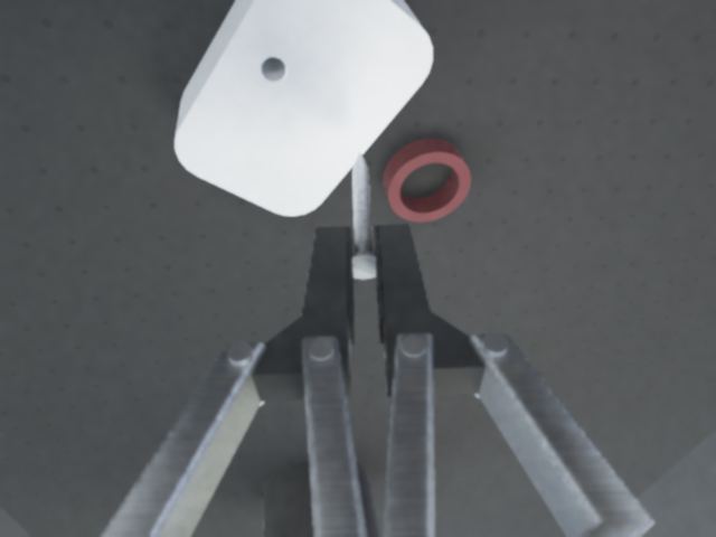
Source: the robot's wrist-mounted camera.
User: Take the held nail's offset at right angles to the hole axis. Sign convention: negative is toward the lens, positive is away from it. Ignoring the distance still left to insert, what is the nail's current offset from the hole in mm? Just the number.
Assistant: 24.3

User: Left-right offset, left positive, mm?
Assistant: -17.7 mm

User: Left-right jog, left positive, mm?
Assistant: 17.7 mm

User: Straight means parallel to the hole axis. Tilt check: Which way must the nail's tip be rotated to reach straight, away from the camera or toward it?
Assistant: The tip must be rotated 8.8° away from the camera.

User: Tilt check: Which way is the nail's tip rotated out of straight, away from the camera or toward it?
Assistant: The tip is rotated 8.8° toward the camera.

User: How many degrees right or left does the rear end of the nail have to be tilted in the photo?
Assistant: 9.5° right.

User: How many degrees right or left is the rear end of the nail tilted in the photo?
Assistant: 9.5° left.

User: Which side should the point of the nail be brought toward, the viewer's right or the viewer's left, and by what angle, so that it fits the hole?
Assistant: The viewer's left, 9.5°
